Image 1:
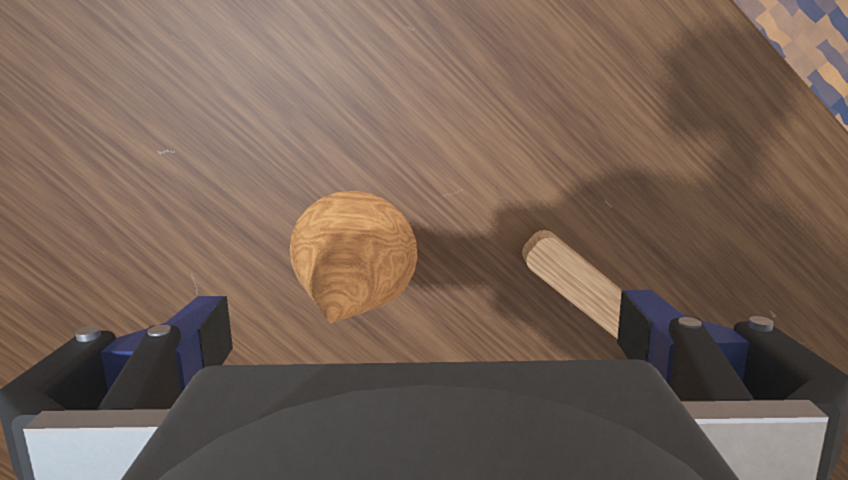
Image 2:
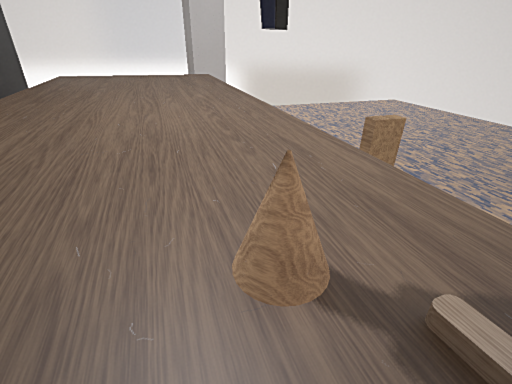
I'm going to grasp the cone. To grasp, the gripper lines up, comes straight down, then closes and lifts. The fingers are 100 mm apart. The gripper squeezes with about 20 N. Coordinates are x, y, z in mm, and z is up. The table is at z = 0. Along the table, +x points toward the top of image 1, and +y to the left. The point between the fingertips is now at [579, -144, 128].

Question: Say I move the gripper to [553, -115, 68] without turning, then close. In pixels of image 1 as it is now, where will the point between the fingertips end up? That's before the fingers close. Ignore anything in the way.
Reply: [345, 314]

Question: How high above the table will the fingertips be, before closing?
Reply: 68 mm

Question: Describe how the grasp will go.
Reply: It's held firmly, and lifts cleanly.
